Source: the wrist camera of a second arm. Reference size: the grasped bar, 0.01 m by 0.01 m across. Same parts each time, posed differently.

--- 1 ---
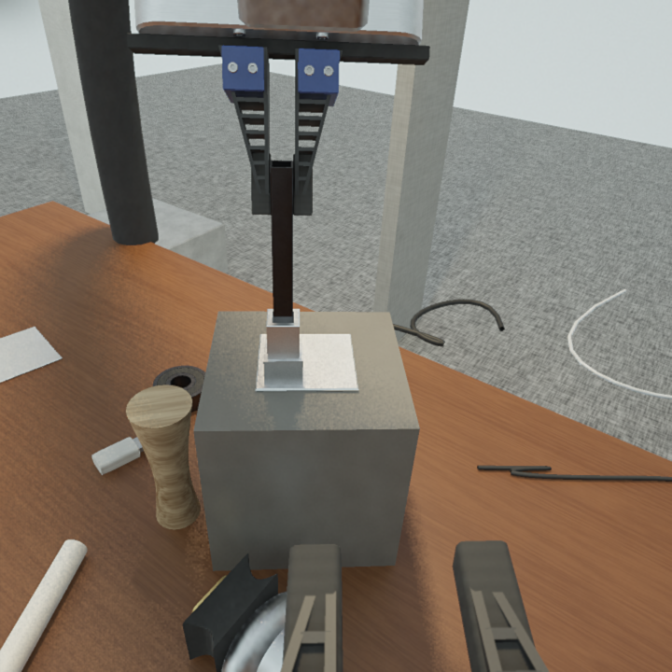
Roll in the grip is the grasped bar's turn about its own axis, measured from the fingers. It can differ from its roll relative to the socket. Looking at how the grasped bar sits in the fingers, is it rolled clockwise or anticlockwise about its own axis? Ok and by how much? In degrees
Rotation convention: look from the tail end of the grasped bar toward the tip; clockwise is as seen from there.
0°
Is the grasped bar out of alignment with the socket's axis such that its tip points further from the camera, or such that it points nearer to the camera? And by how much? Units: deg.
0°
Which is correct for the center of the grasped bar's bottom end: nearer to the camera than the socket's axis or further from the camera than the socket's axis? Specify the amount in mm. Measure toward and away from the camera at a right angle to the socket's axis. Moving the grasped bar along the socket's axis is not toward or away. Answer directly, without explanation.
0.0 mm
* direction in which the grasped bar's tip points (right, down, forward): [-0.05, 0.82, 0.57]

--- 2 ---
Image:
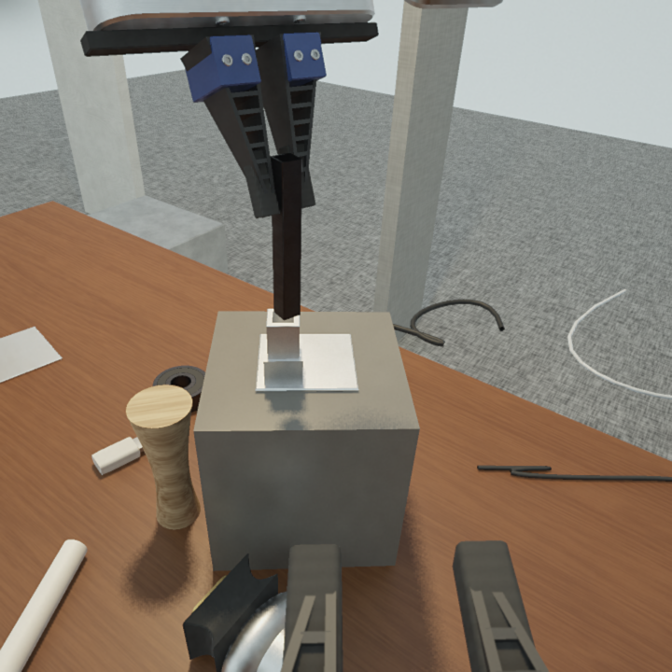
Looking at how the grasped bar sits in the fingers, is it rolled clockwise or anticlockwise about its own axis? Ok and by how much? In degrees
0°
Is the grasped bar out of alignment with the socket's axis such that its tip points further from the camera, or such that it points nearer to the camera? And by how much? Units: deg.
0°
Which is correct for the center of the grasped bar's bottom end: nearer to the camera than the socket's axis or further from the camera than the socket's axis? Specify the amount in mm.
nearer, 11.1 mm
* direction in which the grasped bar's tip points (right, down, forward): [-0.05, 0.82, 0.57]

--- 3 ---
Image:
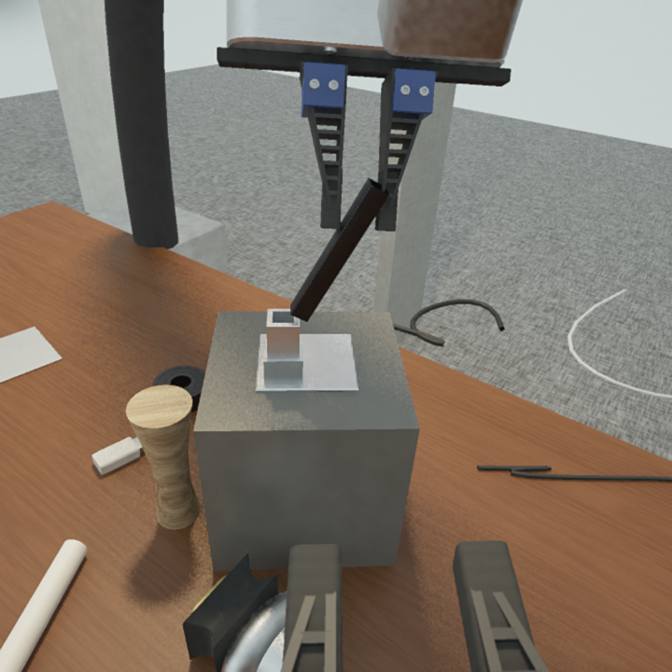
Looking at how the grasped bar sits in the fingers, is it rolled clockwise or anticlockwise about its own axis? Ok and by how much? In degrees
0°
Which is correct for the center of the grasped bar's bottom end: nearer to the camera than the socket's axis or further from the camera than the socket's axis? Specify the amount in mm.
nearer, 2.8 mm
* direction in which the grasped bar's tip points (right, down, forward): [-0.50, 0.72, 0.48]

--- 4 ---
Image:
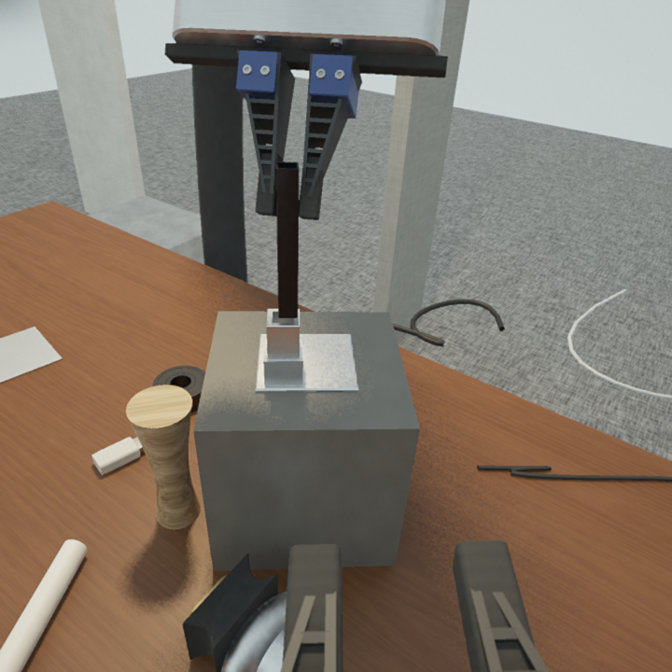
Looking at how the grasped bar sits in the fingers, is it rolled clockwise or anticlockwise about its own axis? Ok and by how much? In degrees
anticlockwise, 17°
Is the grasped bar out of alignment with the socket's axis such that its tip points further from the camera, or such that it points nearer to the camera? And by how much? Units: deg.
0°
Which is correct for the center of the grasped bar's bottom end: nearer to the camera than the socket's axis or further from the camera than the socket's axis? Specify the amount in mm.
nearer, 0.6 mm
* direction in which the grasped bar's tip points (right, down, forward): [-0.05, 0.82, 0.57]

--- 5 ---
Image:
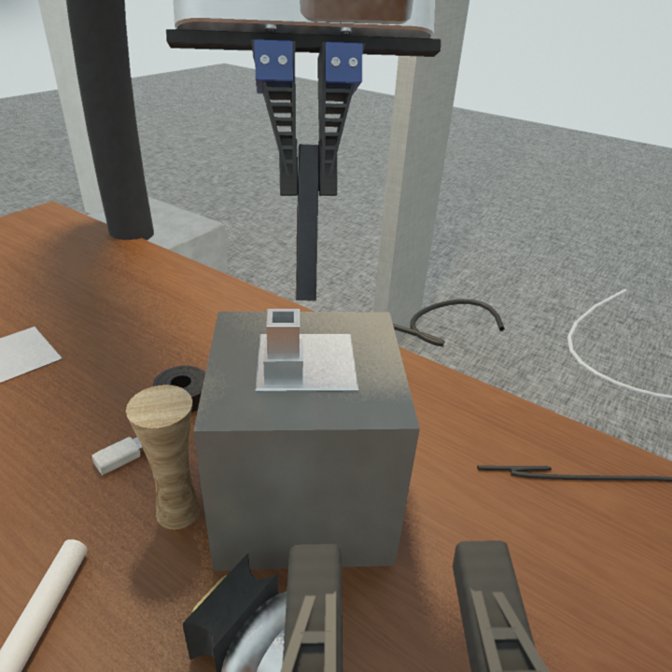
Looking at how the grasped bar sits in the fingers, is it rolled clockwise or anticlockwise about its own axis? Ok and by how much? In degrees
anticlockwise, 1°
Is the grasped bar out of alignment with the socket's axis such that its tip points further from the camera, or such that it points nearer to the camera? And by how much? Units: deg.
nearer, 30°
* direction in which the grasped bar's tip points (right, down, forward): [-0.02, 1.00, 0.08]

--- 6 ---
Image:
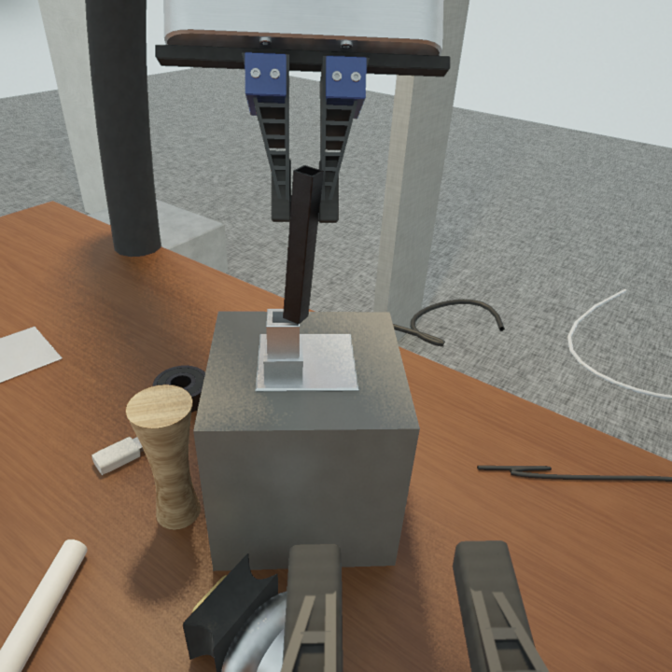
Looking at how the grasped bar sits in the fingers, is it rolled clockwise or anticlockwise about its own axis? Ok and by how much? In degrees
clockwise, 32°
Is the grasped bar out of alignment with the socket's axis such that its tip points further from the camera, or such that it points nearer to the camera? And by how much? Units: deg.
further, 2°
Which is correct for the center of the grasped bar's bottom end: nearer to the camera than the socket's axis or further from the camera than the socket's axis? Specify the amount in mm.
nearer, 4.2 mm
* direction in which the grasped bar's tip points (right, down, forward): [-0.11, 0.80, 0.59]

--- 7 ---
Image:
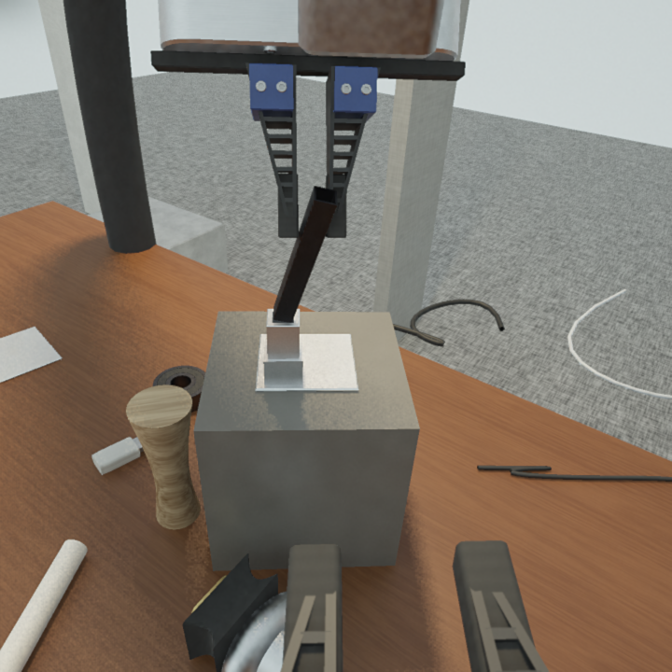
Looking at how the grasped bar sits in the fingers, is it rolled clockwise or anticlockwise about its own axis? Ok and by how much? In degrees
clockwise, 2°
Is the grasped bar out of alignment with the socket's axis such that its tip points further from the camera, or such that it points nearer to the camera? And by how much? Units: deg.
further, 16°
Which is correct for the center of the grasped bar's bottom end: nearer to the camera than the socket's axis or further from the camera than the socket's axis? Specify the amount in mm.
nearer, 2.2 mm
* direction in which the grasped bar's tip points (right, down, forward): [-0.30, 0.61, 0.73]

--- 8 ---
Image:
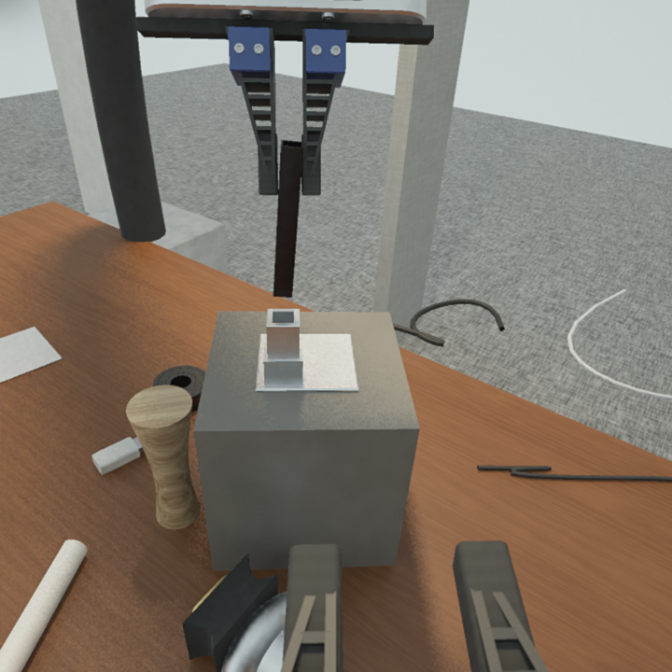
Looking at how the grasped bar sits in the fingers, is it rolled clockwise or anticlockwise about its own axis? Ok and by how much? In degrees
0°
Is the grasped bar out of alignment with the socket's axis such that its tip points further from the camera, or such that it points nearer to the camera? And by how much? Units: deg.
0°
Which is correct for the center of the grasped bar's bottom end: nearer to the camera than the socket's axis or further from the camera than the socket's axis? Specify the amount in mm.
further, 8.8 mm
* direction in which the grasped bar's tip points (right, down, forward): [-0.11, 0.82, 0.56]
